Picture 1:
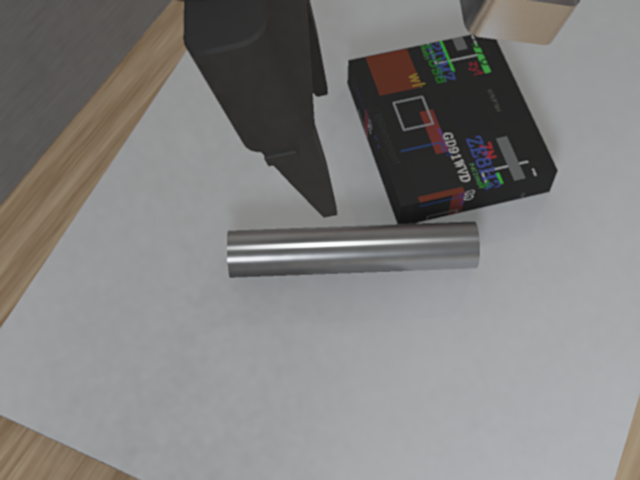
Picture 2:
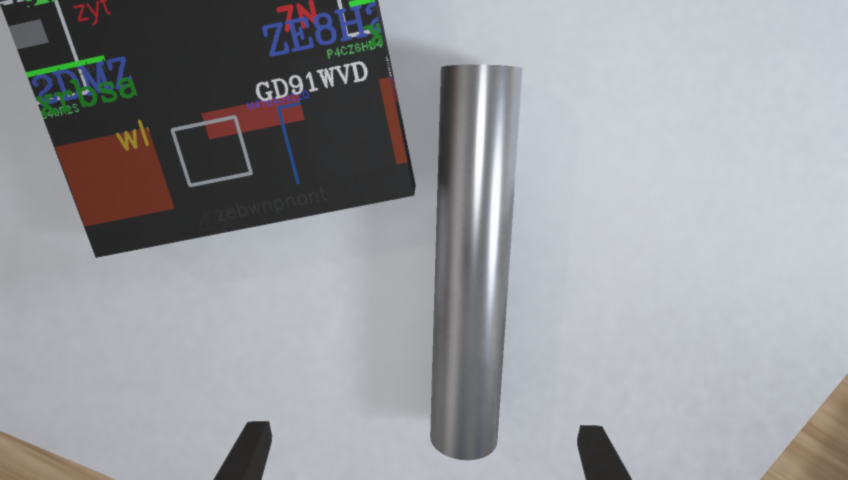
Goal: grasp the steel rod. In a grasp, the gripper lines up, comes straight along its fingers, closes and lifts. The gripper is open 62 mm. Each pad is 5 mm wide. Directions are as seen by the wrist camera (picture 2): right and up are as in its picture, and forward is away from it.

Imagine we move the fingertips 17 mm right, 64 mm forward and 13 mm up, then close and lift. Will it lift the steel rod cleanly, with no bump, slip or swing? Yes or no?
Yes
